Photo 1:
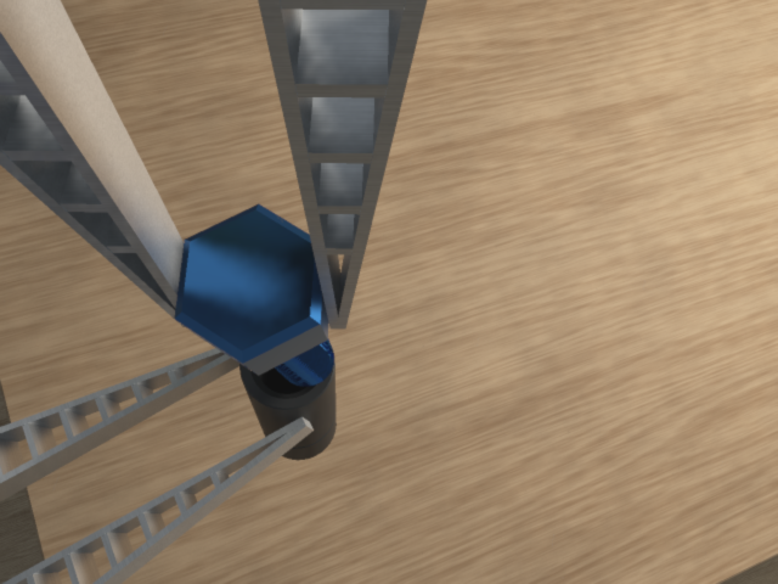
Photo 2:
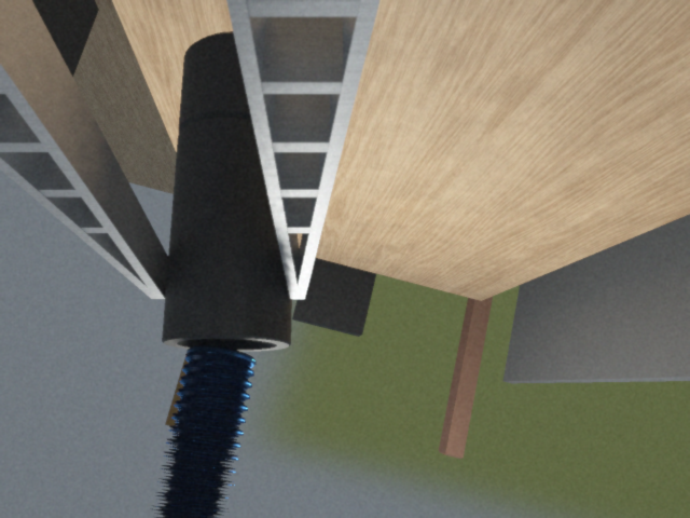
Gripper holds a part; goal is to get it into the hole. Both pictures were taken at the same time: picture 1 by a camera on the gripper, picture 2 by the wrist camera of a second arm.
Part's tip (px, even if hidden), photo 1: [307, 359]
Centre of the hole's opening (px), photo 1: [287, 363]
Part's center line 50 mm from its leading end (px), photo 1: [278, 318]
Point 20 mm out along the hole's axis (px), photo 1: [282, 336]
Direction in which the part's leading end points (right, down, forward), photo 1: [0.01, 0.27, 0.96]
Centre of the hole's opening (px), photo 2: [227, 345]
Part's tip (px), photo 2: [222, 354]
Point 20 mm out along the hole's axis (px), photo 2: [222, 442]
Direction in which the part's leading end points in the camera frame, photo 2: [0.12, -0.91, 0.39]
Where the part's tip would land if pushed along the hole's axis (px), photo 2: [222, 347]
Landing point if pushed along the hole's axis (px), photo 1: [307, 361]

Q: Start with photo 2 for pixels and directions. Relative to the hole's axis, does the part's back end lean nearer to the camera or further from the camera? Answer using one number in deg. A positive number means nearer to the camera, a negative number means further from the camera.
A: 7

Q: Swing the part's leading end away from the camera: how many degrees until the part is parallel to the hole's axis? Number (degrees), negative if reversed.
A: -7

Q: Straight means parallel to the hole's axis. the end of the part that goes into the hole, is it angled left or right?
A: right

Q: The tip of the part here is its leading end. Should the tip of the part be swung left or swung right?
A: It should be swung left.

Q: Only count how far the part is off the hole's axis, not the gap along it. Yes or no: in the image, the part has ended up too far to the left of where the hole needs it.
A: Yes

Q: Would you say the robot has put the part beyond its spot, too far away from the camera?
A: Yes

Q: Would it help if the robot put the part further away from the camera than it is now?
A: No
